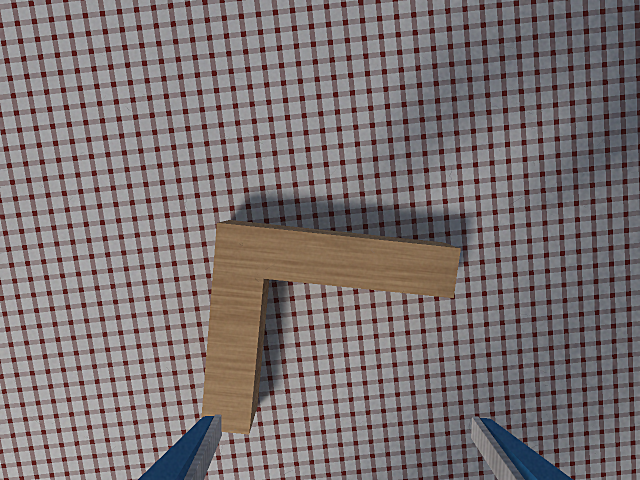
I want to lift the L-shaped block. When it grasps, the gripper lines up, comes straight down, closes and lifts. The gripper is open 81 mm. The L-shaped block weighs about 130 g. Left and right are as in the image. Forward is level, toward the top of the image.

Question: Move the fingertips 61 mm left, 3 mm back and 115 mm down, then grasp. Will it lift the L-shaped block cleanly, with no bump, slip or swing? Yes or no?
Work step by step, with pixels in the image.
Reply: Open fingertips: (168, 323) and (300, 324)
Their height above the table: 18 mm
Way in: clear.
The fingers overlap it by 14 mm from their tips.
Width at the pads: 29 mm
Once gripped, the pads press on it about 5° from head-on.
Weight: about 130 g
Center of mass: (294, 293), 40 mm horizontally from the middle of where it's gripped
The pads can hold that.
Answer: Yes

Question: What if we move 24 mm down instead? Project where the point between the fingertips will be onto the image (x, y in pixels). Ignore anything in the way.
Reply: (342, 390)
